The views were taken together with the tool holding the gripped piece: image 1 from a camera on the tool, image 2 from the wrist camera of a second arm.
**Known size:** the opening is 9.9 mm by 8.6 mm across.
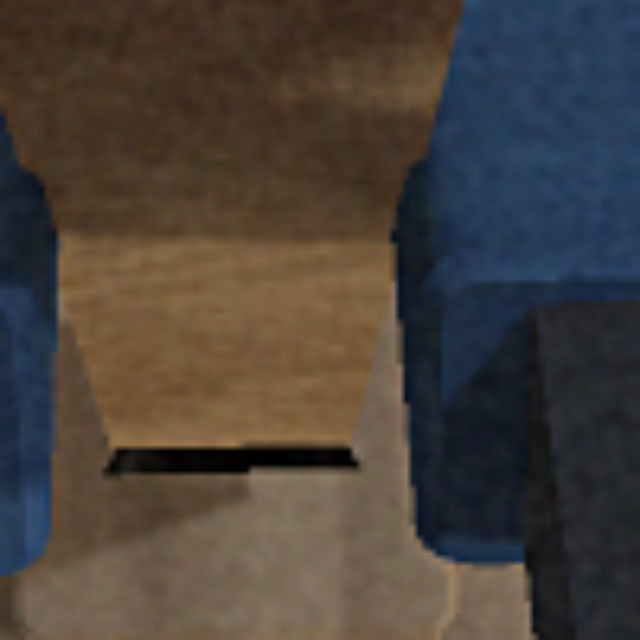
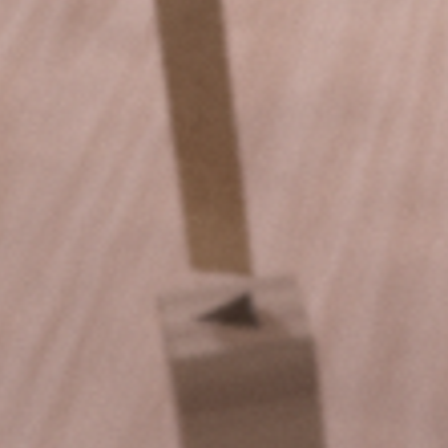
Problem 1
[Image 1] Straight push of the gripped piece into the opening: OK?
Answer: Yes. It's lined up and straight, so slide it straight in.
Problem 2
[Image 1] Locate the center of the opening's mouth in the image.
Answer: (230, 397)
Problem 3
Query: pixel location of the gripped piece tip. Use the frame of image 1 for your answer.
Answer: (229, 377)
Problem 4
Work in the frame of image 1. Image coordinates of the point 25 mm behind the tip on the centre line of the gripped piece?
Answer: (226, 270)
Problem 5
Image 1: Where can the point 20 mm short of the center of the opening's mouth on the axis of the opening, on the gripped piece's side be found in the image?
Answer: (228, 320)
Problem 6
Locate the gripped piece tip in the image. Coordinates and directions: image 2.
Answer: (229, 264)
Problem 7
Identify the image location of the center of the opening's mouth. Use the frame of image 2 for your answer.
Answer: (234, 313)
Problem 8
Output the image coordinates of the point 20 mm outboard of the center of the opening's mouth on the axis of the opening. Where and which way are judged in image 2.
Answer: (215, 170)
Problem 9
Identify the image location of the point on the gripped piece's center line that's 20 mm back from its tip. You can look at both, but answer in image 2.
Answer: (211, 116)
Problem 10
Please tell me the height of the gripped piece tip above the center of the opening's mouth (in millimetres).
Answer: 7.0
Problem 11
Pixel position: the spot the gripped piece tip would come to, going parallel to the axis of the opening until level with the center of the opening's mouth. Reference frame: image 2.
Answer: (235, 313)
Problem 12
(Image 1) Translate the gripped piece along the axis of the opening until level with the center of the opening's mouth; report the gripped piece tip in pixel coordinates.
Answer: (230, 401)
